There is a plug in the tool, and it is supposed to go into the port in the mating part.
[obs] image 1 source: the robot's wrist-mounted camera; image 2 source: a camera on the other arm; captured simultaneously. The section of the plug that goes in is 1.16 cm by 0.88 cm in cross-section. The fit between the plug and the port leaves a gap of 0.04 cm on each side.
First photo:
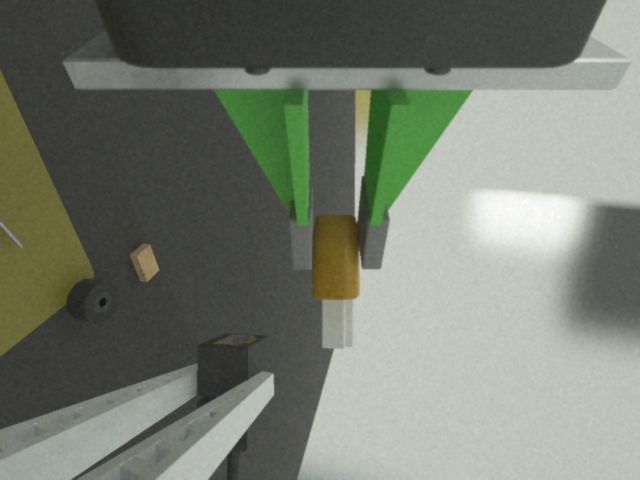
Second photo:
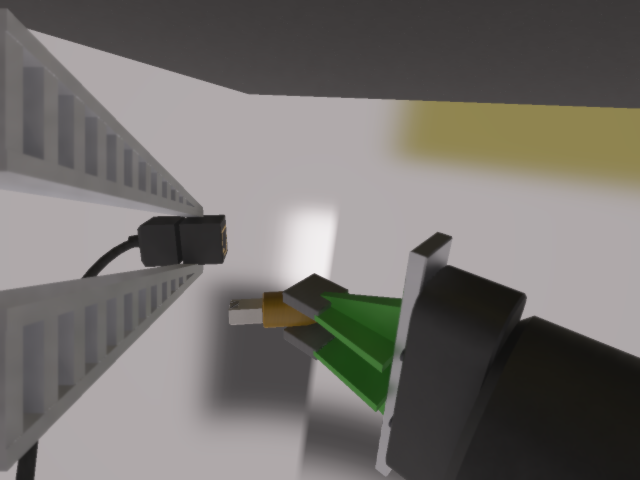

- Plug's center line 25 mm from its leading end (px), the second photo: (284, 308)
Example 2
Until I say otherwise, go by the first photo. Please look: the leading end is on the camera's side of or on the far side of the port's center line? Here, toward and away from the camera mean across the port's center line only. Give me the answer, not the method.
Camera's side
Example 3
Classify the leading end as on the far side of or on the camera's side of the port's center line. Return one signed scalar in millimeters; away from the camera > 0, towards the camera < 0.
-10.3
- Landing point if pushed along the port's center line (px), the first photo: (336, 344)
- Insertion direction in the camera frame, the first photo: [0.00, 1.00, -0.05]
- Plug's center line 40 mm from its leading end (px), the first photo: (336, 219)
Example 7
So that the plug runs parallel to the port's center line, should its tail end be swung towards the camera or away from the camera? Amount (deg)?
0°
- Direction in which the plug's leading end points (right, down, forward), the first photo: [0.00, 1.00, -0.05]
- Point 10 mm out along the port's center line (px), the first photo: (235, 310)
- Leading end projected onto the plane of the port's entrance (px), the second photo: (229, 311)
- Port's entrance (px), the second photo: (224, 238)
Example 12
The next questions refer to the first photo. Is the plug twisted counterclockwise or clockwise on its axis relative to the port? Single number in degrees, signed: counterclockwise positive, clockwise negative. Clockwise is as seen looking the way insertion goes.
-1
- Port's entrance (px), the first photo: (235, 339)
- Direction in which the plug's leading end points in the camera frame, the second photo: [-0.99, 0.03, -0.12]
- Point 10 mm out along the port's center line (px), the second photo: (247, 237)
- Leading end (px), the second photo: (230, 311)
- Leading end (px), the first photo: (336, 344)
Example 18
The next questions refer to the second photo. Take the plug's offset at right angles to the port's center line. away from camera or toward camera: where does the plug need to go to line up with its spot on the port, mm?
toward camera, 12.5 mm
